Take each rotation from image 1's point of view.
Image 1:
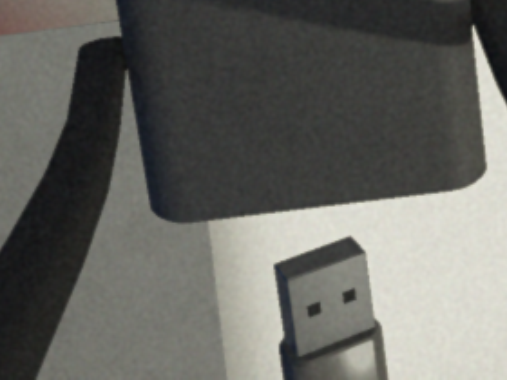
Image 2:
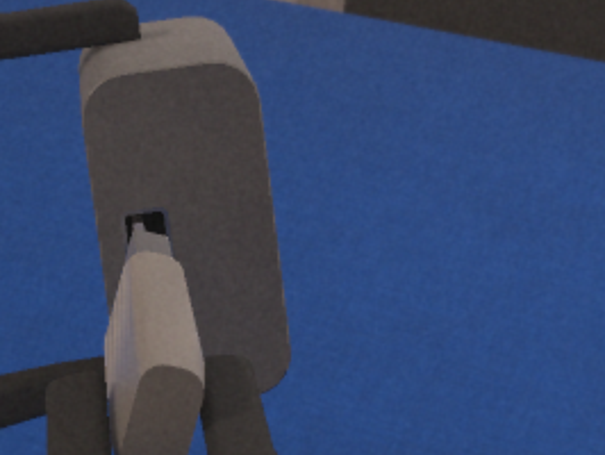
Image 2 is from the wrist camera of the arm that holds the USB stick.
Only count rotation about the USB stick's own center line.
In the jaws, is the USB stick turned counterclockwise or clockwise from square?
counterclockwise
